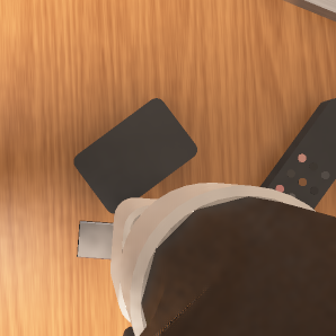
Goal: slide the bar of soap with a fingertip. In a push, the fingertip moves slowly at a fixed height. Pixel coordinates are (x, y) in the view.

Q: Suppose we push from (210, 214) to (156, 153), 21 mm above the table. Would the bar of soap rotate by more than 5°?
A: Yes.
